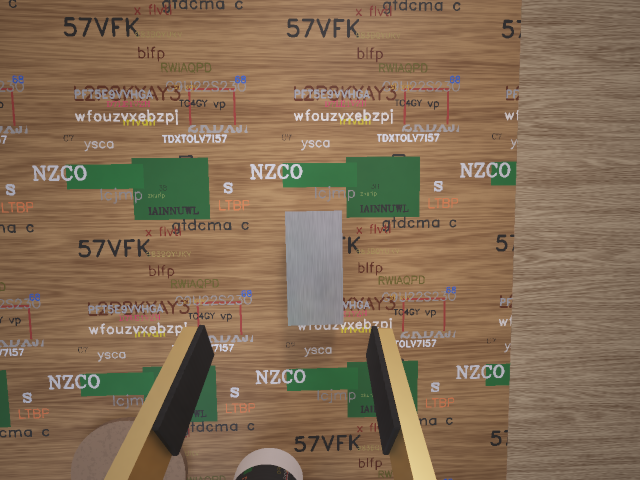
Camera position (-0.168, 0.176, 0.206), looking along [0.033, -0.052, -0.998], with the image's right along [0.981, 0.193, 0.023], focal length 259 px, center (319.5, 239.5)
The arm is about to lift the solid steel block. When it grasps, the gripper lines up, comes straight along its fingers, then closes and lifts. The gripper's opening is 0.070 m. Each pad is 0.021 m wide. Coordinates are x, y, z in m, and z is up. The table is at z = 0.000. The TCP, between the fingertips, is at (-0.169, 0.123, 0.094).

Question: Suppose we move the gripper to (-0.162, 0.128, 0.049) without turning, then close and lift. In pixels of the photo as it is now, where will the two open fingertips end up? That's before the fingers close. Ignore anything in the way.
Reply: (252, 302) and (365, 303)

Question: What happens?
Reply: The fingers miss it, and close on air.
